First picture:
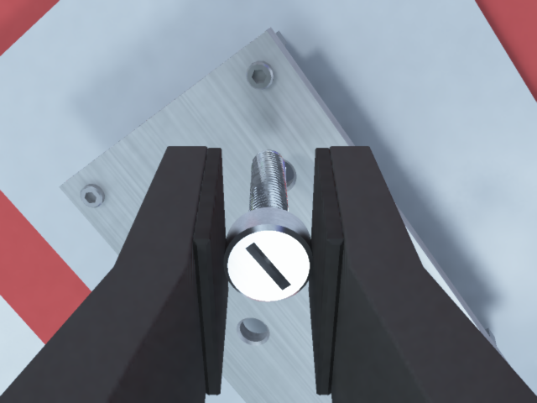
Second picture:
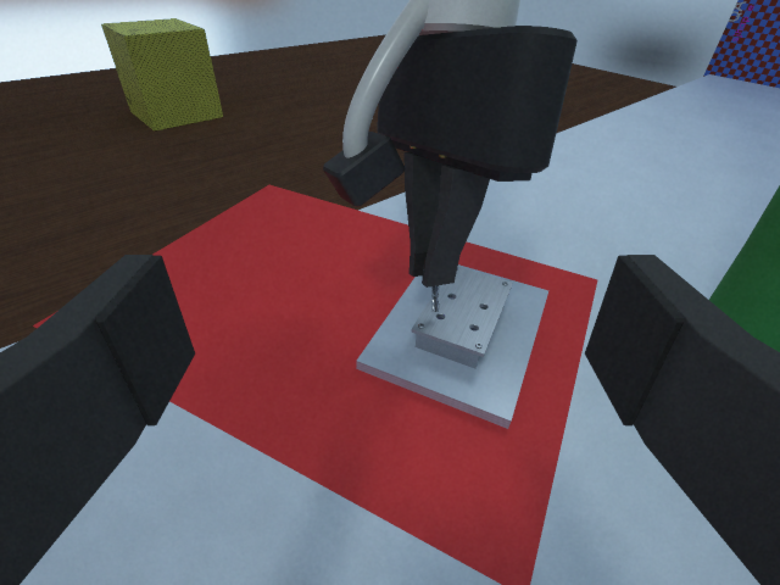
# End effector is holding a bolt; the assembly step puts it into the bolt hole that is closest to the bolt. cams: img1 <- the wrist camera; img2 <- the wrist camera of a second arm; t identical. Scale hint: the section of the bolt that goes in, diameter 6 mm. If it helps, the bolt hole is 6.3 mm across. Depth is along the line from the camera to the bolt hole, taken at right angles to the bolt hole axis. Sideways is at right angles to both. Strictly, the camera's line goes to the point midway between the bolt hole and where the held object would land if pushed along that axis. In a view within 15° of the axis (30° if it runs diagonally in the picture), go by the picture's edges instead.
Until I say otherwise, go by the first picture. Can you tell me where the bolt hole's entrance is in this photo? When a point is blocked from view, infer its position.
(277, 175)
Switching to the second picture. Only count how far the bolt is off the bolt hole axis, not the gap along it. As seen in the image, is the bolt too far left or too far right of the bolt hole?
Too far left
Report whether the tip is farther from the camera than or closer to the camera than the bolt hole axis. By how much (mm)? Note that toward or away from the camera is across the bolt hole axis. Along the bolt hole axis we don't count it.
Closer, 3.5 mm
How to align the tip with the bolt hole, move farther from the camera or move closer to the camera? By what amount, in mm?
Farther, 3.5 mm
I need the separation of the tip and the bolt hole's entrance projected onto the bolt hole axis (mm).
8.6 mm
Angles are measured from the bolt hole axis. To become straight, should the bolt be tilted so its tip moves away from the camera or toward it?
It should be tilted so its tip moves away from the camera.
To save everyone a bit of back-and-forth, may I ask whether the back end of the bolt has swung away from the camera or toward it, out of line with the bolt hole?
Away
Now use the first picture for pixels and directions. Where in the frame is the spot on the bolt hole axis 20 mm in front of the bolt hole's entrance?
(254, 223)
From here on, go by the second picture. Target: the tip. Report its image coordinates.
(435, 310)
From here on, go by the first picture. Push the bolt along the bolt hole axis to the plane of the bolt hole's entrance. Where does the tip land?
(277, 147)
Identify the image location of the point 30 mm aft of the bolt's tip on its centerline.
(268, 250)
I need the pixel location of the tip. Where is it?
(268, 165)
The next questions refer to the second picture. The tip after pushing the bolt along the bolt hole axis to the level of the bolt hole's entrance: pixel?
(434, 318)
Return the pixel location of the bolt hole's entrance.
(440, 316)
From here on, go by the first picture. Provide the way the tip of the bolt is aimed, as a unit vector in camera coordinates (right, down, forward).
[0.00, -0.43, 0.90]
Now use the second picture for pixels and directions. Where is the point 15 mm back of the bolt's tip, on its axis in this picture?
(435, 293)
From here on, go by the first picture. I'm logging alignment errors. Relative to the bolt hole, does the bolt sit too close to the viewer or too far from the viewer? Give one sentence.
It sits too close to the viewer.
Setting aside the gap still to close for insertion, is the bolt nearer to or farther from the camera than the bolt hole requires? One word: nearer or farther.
nearer
